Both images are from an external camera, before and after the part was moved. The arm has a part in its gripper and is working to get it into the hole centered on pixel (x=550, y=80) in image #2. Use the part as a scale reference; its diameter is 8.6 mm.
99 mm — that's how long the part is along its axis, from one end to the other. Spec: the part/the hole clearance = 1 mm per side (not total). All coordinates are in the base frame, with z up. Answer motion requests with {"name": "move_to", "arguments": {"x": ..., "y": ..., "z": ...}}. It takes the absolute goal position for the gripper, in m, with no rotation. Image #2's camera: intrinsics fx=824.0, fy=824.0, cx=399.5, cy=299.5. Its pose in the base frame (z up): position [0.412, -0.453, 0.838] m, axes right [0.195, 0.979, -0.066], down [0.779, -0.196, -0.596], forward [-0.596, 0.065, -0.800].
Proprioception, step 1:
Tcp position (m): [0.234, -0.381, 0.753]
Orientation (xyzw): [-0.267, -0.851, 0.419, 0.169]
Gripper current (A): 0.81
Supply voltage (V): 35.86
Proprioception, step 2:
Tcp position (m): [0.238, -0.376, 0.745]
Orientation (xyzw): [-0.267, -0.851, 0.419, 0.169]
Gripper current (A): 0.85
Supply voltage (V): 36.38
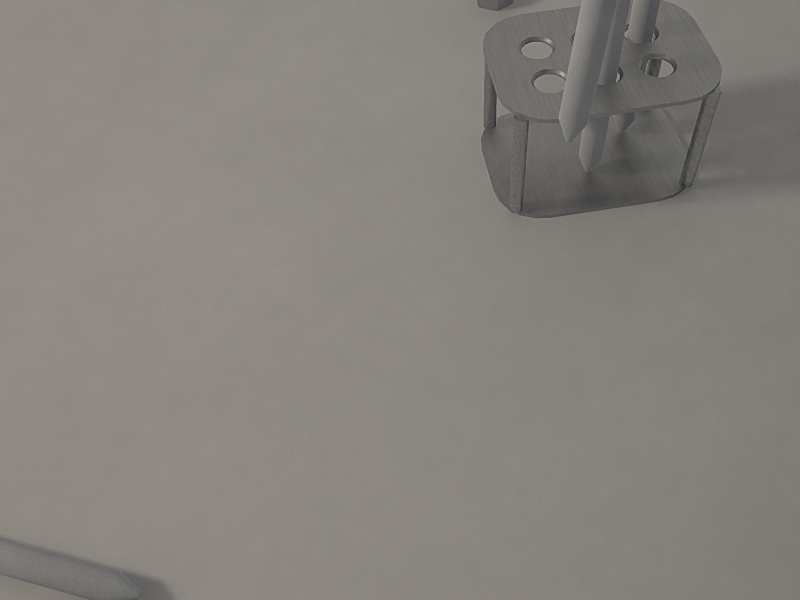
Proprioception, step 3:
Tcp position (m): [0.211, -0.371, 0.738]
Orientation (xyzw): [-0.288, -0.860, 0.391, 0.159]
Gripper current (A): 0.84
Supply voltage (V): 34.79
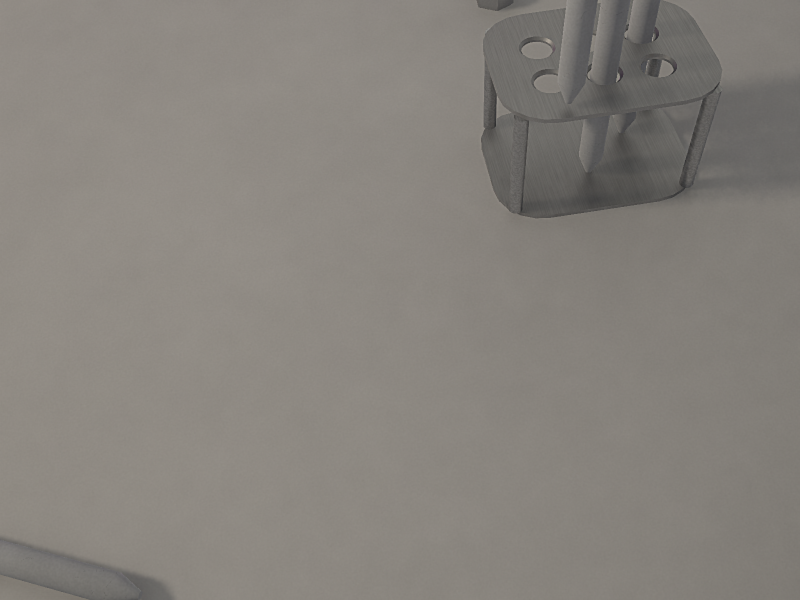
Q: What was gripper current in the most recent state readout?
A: 0.84 A
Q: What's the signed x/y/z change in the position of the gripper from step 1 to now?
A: [-0.023, 0.010, -0.015]
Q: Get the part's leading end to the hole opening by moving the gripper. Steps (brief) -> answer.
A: Now at [0.211, -0.371, 0.738]
Move by [-0.014, -0.001, -0.002]
x: 0.211 - 0.014 = 0.197
y: -0.371 - 0.001 = -0.372
z: 0.738 - 0.002 = 0.736
Final answer: {"name": "move_to", "arguments": {"x": 0.197, "y": -0.372, "z": 0.736}}
